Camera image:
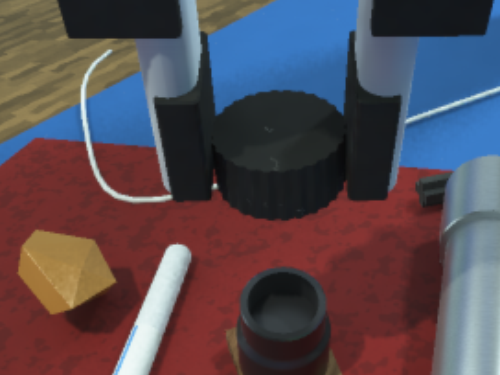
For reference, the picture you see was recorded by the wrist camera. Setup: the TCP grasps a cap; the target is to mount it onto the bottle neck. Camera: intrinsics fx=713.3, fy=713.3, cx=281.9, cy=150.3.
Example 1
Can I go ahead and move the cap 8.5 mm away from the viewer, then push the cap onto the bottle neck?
No. That move goes the wrong way. Swing the cap's rear end 2 degrees to the right and 6 degrees toward the viewer, pivoting on its leading end. Move the cap 8.5 mm toward the viewer. Then guide it straight on.
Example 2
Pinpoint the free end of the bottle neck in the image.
(283, 301)
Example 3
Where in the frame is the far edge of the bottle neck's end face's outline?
(282, 267)
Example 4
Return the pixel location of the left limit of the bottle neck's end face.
(241, 302)
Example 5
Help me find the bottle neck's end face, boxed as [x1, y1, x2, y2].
[241, 267, 324, 338]
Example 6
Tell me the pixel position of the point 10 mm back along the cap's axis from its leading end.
(279, 144)
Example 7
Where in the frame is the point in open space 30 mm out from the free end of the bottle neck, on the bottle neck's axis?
(281, 235)
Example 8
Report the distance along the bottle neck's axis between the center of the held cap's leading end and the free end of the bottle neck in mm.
43.5 mm
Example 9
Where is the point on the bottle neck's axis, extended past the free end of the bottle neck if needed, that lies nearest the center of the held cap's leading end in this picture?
(281, 201)
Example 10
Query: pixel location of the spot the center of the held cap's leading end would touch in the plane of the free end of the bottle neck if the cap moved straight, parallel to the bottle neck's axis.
(282, 276)
